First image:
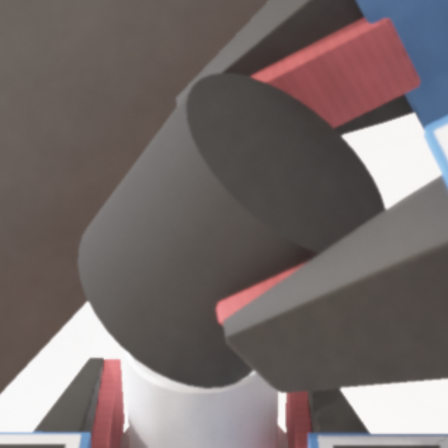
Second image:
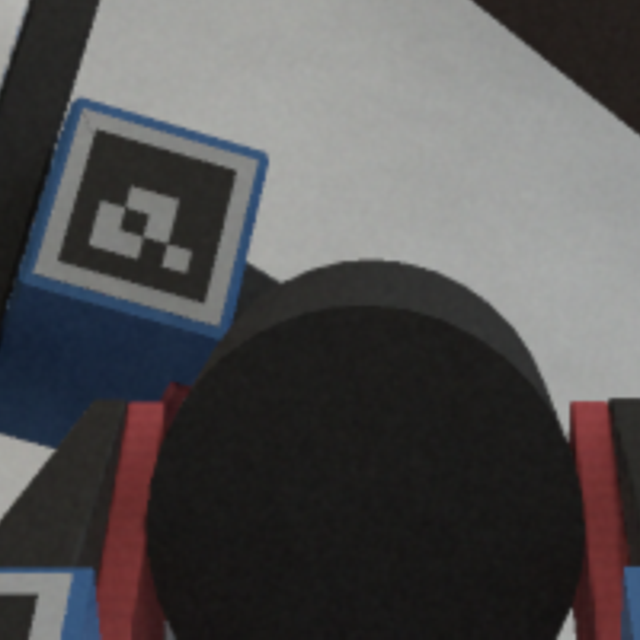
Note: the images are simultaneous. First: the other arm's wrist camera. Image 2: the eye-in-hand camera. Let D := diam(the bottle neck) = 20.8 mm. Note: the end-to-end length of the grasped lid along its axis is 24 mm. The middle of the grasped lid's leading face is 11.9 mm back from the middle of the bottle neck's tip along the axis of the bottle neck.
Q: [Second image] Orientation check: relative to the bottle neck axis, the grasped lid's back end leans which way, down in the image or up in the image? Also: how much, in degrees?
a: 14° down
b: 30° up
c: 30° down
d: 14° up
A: c

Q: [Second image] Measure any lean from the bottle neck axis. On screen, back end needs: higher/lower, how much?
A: Higher, 30°

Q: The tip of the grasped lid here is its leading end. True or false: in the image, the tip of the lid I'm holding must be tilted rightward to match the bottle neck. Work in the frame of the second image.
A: False

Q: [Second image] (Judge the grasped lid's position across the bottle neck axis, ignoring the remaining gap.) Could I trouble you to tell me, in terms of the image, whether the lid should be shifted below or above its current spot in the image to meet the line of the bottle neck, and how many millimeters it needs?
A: Below, 4.2 mm
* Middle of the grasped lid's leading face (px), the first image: (173, 292)
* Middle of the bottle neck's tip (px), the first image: (201, 336)
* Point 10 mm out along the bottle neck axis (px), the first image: (200, 272)
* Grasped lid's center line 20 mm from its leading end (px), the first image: (267, 184)
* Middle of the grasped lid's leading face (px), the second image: (371, 443)
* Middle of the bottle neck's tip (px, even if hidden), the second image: (405, 556)
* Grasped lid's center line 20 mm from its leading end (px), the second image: (366, 509)
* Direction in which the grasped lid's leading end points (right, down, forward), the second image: [0.03, 0.07, 1.00]
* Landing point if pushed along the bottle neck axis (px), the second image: (326, 493)
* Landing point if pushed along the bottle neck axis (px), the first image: (176, 371)
